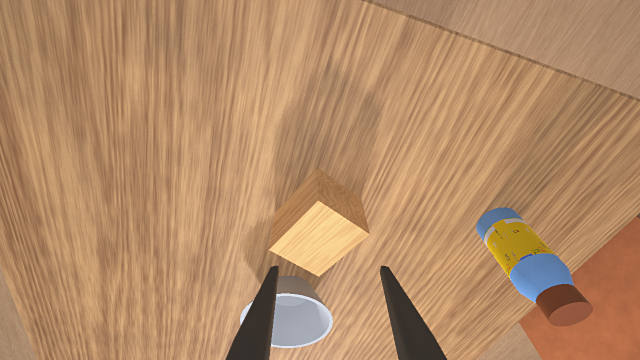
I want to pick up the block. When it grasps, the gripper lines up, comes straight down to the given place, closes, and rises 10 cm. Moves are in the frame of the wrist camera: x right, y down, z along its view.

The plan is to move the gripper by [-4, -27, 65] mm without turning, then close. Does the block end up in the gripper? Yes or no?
No

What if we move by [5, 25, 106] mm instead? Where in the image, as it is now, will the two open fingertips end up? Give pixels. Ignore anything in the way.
[302, 260] and [361, 260]

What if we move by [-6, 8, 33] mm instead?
[277, 265] and [359, 265]
